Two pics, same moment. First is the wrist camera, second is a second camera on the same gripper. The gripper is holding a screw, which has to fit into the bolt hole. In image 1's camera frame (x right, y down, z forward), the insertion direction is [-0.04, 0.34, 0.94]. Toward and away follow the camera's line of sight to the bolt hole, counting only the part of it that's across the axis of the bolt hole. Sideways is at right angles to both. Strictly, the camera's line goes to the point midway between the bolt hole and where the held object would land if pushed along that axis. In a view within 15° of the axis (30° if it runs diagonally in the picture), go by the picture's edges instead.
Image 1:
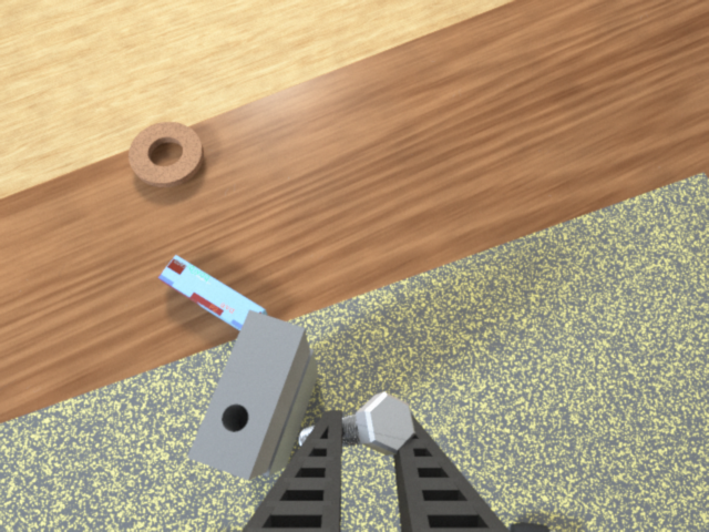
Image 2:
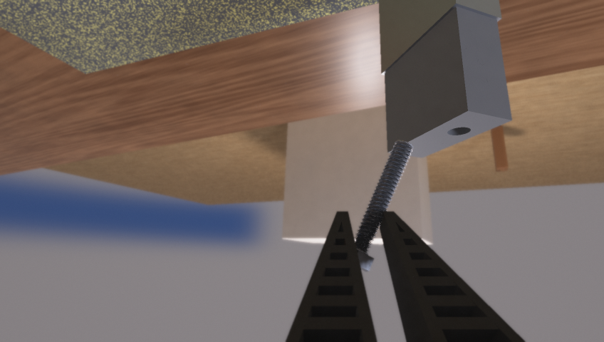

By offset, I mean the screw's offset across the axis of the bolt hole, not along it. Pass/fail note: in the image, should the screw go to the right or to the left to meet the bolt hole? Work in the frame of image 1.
To the left
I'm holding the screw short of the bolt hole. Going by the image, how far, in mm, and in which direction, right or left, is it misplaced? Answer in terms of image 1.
26.7 mm, right
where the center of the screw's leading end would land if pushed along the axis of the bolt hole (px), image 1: (311, 439)
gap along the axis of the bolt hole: 0.96 cm
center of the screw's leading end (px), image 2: (404, 144)
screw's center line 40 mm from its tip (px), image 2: (366, 232)
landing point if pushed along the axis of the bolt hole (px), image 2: (403, 122)
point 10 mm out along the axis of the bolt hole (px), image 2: (461, 152)
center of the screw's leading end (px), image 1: (309, 439)
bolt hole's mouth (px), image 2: (458, 131)
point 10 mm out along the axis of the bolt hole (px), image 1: (229, 416)
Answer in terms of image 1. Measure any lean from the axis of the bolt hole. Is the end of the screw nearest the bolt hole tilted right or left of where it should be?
left
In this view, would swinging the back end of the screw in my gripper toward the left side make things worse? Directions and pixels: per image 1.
No
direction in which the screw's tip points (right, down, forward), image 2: [0.43, -0.88, 0.18]
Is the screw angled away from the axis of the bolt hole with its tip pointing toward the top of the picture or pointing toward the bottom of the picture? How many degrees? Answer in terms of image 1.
down, 4°
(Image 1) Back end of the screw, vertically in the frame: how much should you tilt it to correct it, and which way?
4°, down
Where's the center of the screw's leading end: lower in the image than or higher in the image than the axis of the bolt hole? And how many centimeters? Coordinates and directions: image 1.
lower, 0.72 cm
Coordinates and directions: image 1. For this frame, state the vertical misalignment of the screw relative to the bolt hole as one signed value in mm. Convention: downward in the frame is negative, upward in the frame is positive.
-7.2 mm
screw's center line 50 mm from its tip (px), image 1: (384, 423)
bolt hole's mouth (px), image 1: (235, 417)
